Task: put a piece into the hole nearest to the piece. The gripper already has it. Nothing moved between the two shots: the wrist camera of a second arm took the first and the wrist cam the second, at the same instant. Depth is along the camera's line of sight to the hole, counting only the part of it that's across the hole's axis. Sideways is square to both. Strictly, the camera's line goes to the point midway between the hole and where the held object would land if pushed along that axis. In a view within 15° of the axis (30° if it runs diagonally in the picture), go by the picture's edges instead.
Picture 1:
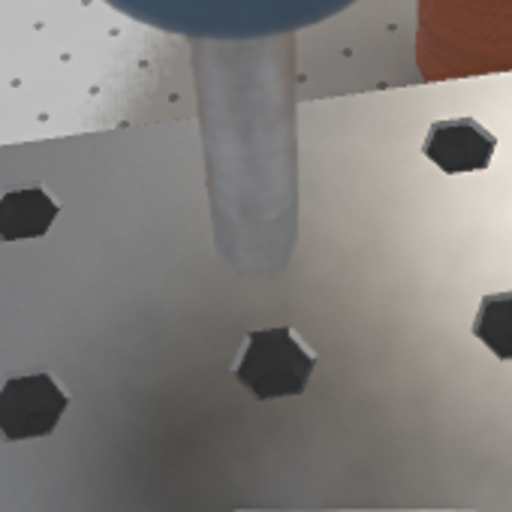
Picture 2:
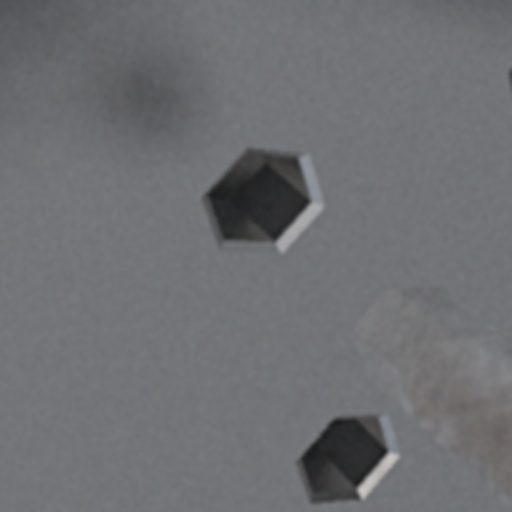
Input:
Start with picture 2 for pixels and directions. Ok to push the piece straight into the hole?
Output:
Yes. It's lined up and straight, so guide it straight in.
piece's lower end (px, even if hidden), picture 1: (257, 247)
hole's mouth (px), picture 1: (274, 362)
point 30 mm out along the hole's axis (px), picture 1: (253, 216)
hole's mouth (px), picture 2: (265, 202)
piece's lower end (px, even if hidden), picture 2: (400, 327)
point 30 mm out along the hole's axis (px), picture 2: (441, 359)
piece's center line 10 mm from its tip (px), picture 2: (467, 383)
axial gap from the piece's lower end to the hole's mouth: 24 mm
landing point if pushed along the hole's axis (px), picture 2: (262, 203)
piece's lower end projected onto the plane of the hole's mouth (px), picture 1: (273, 361)
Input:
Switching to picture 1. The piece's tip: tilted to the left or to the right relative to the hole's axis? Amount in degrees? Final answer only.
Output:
2 degrees left
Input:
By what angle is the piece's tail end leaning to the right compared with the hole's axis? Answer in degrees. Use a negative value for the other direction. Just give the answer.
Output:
2
